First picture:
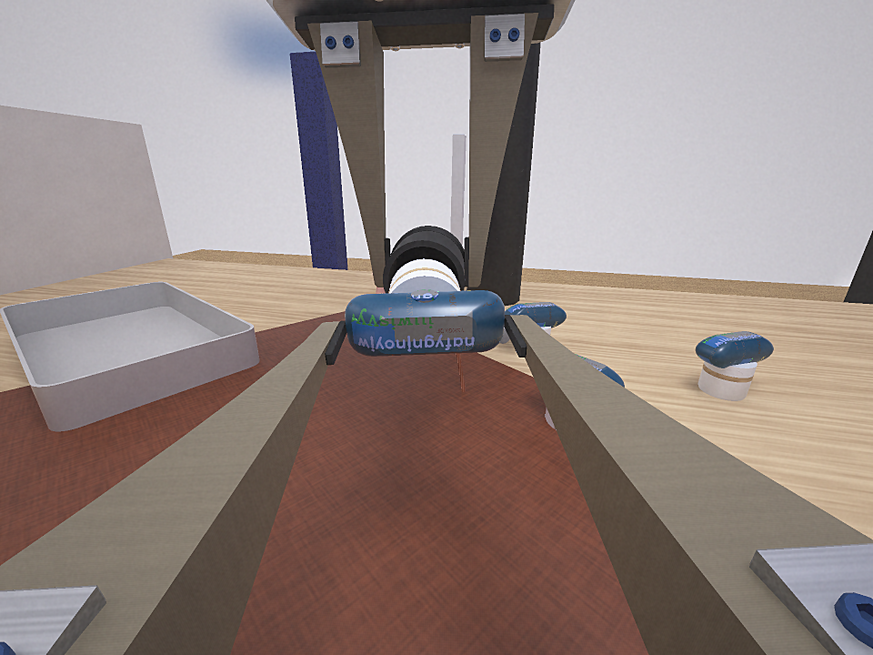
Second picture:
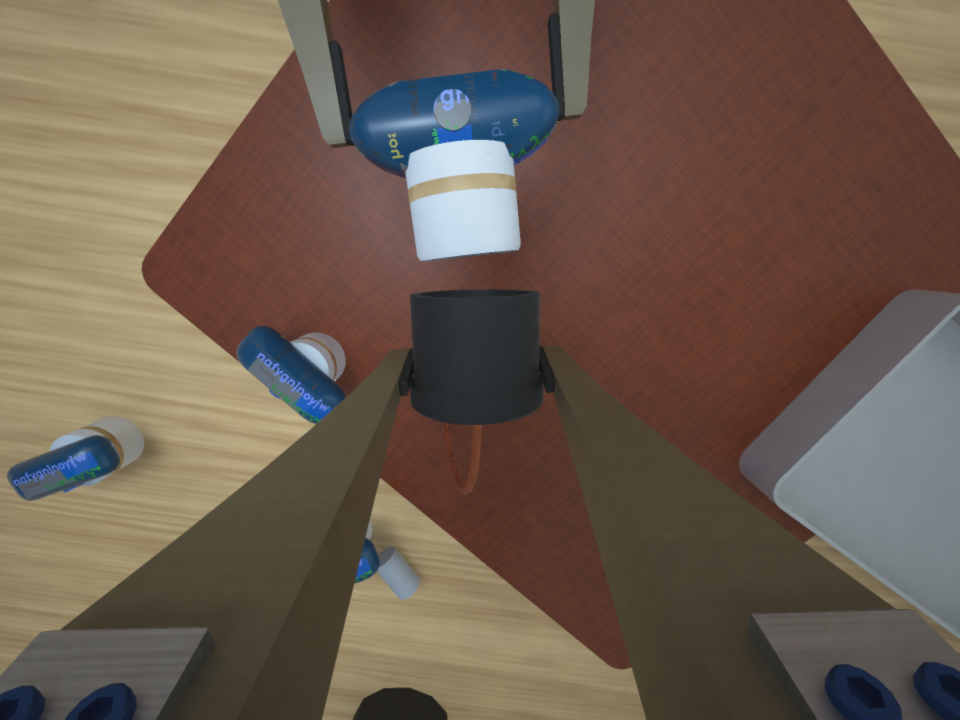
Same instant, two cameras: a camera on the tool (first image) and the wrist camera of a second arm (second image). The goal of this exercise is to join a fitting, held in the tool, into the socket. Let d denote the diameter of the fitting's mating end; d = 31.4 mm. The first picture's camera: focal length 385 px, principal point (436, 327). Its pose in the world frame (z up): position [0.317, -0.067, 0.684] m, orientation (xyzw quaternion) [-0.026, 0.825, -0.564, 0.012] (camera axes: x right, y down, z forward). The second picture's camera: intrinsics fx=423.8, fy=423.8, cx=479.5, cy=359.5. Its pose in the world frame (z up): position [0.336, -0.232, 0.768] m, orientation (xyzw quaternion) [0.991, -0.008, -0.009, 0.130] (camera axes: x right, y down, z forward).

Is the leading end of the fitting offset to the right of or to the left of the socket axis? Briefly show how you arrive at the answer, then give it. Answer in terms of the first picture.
Leading end at (424, 292), socket at (423, 281)
Gap along the axis ≈ 11.2 mm
Pushed straight in, it lands at (426, 285)
Its miss has a component of 3.8 px right
Scale that way ≈ 2.09 px/mm
Offset = 3.8 / 2.09 = 1.8 mm
So: right

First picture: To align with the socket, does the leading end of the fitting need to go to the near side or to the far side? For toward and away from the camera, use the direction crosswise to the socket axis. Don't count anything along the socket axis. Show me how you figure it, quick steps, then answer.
The first picture: leading end at (424, 292), socket at (423, 281)
The second picture: leading end at (469, 255), socket at (475, 293)
Let g be the gap along the axis, d the offset away from the first picture's camera, and s the offset to the right in the first picture
s ≈ 1.8 mm
In the first picture it looks 4.4 mm out along the axis: 0.3 g + 0.95 d - 0.02 s = 4.4
In the second picture it looks 11.2 mm out along the axis: 1.0 g + 0.06 d + 0.02 s = 11.2
Solving: g = 11.1 mm, d = 1.2 mm
So: near side

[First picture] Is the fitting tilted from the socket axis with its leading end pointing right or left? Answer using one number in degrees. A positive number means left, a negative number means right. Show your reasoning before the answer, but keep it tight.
Leading end at (424, 292)
30 mm back along its center line: (425, 317)
If it were straight, that would be at (418, 317)
The difference has a component of 7.2 px right
At about 2.62 px/mm, that's 7.2 / 2.62 = 2.7 mm
Its tail end leans asin(2.7 / 30) = 5° that way, so its leading end points left
So: 5
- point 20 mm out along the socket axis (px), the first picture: (419, 295)
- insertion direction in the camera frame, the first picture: [0.06, -0.40, 0.92]
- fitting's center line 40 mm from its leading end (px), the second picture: (453, 111)
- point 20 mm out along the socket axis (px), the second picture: (473, 224)
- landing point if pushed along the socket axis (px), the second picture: (470, 292)
